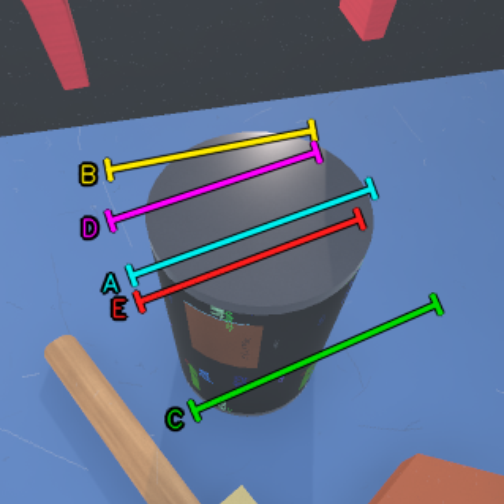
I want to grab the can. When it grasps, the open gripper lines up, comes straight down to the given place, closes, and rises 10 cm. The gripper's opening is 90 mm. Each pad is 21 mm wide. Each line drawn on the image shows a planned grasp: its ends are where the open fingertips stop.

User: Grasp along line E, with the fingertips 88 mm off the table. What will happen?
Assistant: It's held firmly, and lifts cleanly.
